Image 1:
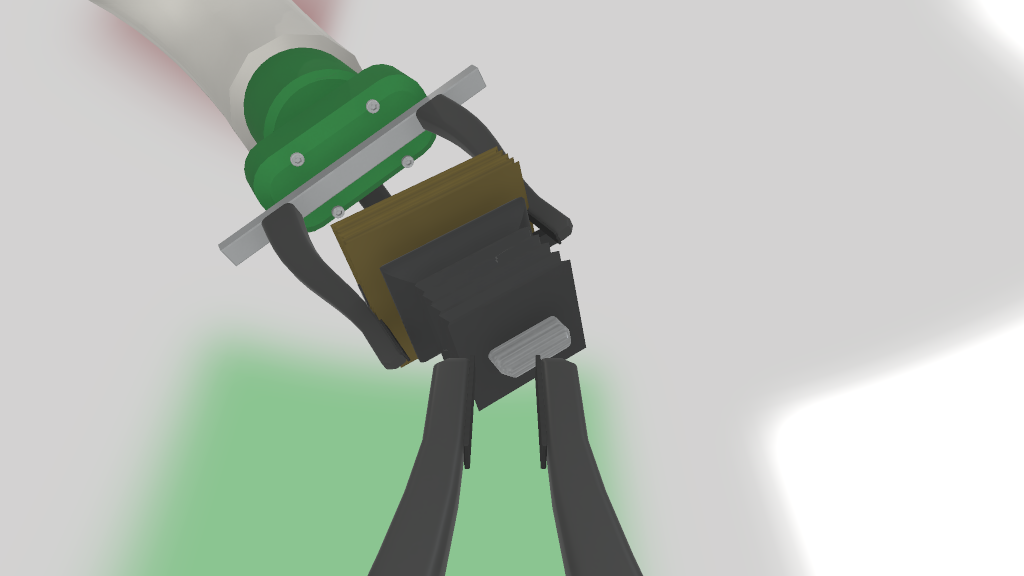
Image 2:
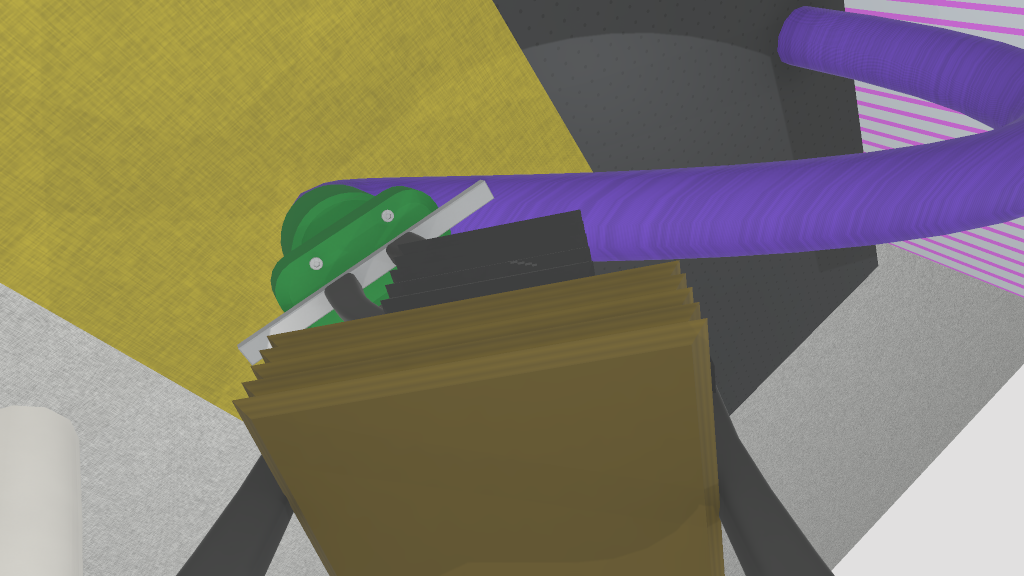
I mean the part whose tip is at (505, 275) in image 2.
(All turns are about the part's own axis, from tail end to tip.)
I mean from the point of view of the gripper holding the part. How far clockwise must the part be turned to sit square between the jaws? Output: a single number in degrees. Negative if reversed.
+12
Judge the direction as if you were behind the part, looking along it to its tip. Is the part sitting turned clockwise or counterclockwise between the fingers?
Counterclockwise
